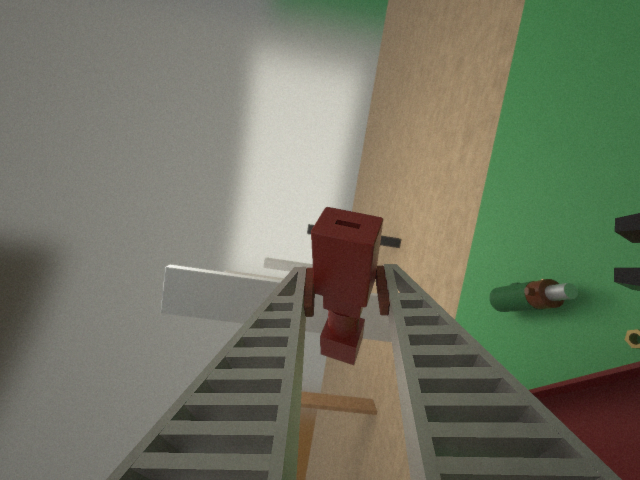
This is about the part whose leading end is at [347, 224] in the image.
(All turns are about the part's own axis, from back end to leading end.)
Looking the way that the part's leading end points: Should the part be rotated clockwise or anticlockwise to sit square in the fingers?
clockwise

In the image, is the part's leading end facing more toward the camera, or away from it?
toward

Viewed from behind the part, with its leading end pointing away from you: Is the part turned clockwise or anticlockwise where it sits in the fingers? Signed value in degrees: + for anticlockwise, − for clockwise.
19

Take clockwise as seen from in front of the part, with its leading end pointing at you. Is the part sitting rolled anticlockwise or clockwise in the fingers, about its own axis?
clockwise

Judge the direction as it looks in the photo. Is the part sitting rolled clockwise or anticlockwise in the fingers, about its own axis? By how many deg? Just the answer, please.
clockwise, 19 degrees
